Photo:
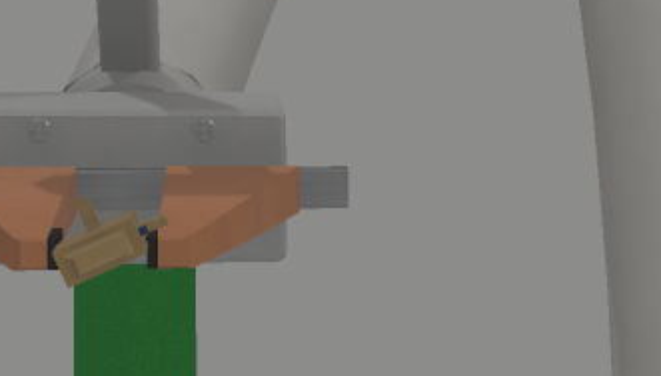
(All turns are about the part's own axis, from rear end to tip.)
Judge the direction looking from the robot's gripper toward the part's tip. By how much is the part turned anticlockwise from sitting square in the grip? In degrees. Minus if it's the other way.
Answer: -24
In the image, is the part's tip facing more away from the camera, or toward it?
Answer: toward
